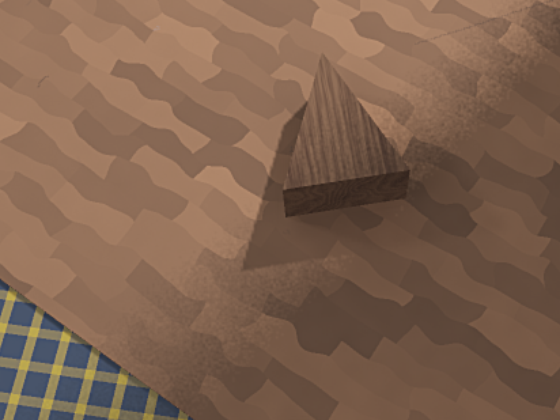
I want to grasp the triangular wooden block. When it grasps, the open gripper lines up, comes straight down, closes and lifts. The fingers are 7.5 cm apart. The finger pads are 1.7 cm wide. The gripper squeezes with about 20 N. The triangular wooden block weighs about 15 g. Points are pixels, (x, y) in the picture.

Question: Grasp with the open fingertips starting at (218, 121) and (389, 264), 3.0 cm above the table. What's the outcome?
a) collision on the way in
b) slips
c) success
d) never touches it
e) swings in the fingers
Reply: d
